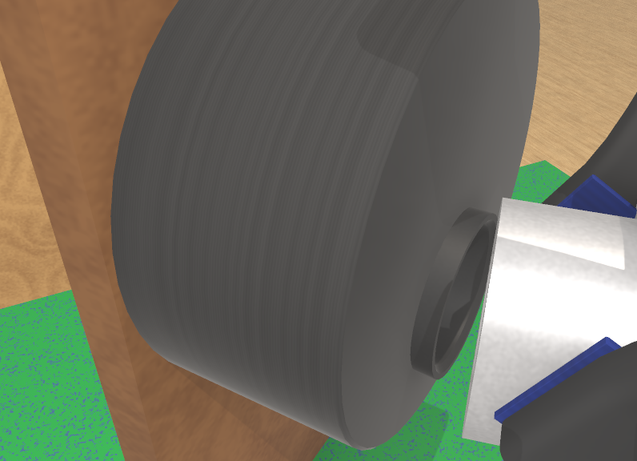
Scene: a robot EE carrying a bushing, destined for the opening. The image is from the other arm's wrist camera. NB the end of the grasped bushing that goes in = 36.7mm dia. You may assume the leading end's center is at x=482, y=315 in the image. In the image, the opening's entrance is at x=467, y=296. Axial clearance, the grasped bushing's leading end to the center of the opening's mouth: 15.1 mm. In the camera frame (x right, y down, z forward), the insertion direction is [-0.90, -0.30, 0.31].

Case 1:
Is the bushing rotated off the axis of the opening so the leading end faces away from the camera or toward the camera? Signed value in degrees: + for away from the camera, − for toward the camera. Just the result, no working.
-10
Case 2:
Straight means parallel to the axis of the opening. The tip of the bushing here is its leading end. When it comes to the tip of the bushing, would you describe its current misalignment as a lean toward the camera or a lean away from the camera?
Toward
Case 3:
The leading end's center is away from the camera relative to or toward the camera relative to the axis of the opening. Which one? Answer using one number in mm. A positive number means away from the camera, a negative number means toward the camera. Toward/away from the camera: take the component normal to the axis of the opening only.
-61.2
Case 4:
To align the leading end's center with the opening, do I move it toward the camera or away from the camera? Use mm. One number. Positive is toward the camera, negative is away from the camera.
-61.2
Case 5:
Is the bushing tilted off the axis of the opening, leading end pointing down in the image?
yes
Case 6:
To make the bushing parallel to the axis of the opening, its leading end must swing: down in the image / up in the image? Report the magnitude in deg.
up, 10°
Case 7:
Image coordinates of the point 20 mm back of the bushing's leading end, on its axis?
x=614, y=339
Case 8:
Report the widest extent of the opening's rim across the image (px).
150 px
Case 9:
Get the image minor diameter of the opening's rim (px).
29 px
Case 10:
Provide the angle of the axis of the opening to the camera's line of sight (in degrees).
79°
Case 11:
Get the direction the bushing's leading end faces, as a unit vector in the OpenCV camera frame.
[-0.98, -0.17, 0.12]
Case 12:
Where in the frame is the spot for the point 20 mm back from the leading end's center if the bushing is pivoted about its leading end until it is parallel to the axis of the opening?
x=612, y=362
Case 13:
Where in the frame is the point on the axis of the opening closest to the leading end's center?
x=524, y=316
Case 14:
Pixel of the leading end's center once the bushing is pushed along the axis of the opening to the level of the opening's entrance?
x=394, y=283
